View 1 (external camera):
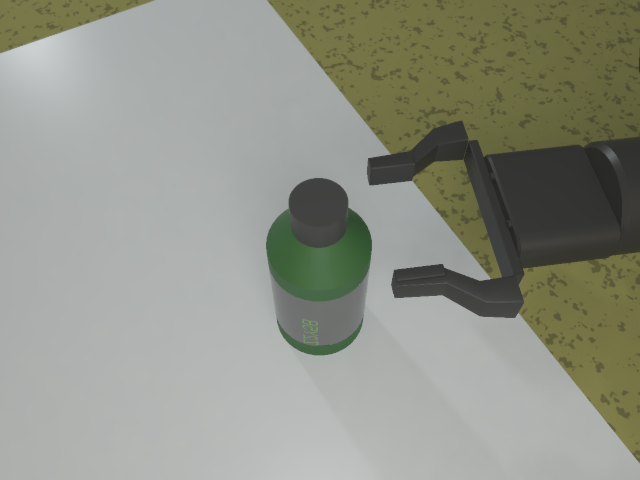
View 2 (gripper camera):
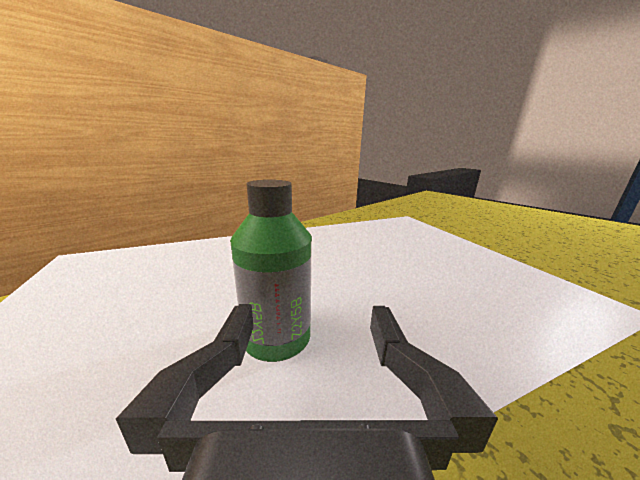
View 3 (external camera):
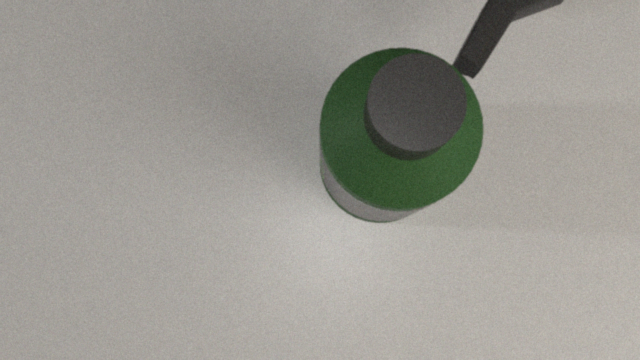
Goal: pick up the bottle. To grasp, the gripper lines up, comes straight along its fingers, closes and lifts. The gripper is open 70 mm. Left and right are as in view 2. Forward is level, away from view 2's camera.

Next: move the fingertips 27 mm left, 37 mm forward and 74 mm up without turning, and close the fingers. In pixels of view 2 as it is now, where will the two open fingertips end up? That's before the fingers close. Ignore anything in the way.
(214, 176) and (327, 179)

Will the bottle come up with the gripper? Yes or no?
Yes

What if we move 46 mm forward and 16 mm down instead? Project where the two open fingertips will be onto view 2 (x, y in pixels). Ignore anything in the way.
(269, 294) and (357, 295)

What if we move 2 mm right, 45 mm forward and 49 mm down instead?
(273, 328) and (357, 329)

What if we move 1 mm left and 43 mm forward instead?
(266, 277) and (359, 278)

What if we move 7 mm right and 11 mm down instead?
(265, 330) and (380, 331)

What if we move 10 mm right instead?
(270, 316) and (388, 317)

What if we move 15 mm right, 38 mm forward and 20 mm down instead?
(287, 304) and (379, 305)

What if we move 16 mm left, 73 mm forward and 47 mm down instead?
(258, 304) and (333, 305)

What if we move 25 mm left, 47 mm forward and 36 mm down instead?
(239, 313) and (325, 314)
